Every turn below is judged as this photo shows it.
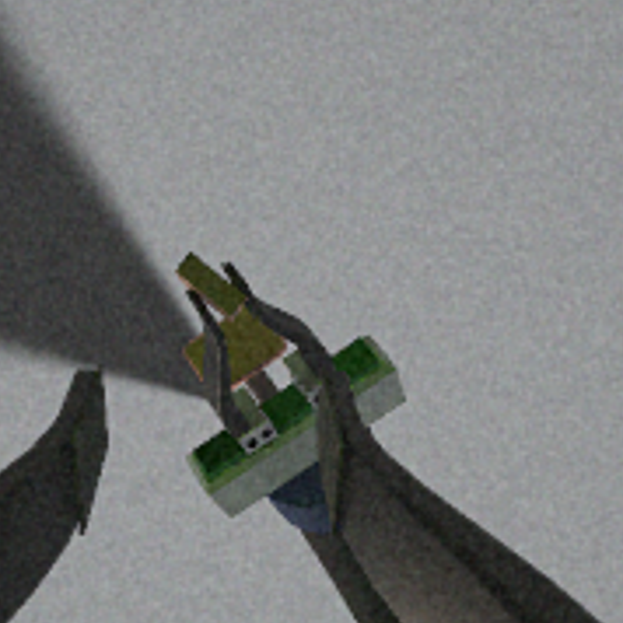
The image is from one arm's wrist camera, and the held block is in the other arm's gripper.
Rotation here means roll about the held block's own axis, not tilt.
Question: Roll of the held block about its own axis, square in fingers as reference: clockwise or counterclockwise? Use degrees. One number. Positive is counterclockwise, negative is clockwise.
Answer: 17
